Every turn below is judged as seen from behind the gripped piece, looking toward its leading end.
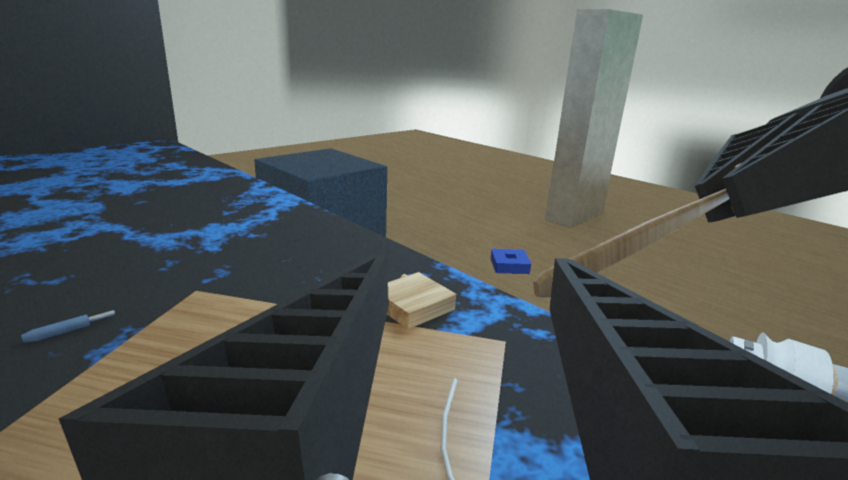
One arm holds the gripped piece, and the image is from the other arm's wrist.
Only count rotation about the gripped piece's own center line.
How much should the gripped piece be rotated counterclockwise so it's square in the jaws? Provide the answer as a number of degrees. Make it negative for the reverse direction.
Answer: -23
